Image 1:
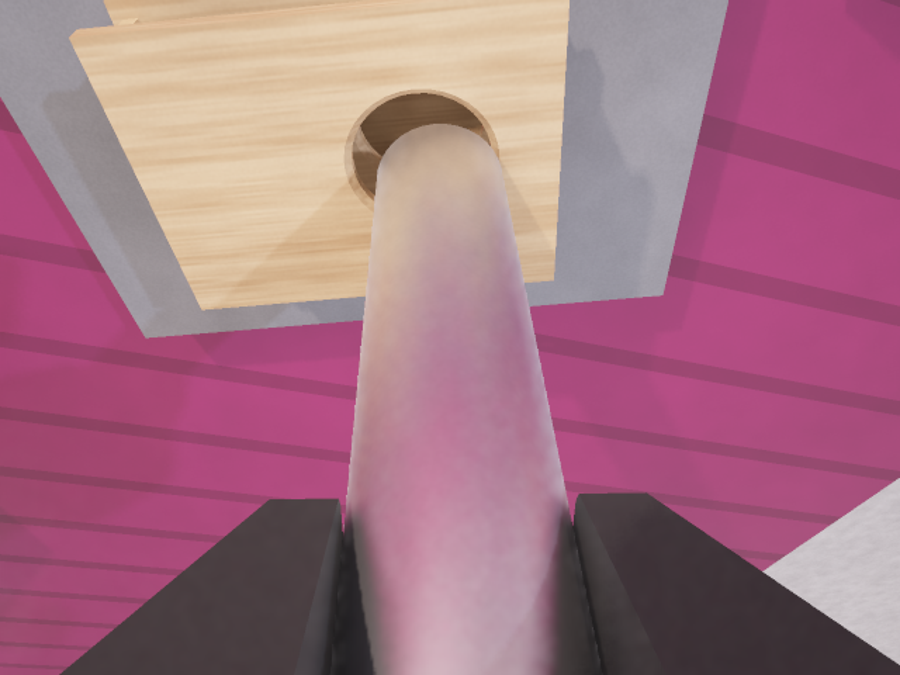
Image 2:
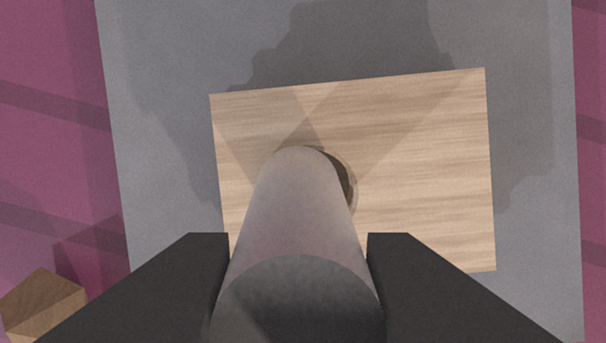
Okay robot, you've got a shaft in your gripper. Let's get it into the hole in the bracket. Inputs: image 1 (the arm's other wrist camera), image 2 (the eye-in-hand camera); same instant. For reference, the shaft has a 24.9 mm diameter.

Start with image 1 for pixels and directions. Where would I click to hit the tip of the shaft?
(439, 184)
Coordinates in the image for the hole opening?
(422, 164)
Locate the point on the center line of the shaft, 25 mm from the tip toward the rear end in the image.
(443, 258)
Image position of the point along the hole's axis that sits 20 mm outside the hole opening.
(423, 224)
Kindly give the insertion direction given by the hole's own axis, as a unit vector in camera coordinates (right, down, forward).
[-0.04, -0.72, 0.70]
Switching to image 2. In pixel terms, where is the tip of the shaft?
(298, 186)
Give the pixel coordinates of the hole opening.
(309, 194)
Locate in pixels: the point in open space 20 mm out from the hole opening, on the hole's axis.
(310, 205)
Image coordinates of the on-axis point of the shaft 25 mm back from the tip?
(298, 205)
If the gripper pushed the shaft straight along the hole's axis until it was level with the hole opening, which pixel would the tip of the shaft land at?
(298, 185)
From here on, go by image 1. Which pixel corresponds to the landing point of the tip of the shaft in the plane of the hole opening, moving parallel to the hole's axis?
(439, 177)
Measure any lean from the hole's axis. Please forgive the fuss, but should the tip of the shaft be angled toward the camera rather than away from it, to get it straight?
Yes
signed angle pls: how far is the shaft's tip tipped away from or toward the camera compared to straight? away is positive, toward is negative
+3°
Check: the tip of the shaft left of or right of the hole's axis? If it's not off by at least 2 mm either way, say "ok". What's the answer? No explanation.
right
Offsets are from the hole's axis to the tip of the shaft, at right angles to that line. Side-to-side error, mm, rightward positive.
3.3 mm
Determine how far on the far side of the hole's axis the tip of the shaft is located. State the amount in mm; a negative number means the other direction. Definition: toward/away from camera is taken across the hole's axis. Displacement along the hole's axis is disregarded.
3.0
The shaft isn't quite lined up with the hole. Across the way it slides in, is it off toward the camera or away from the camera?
away
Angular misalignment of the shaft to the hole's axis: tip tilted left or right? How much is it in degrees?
0°
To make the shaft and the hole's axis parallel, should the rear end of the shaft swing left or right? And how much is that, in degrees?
0°
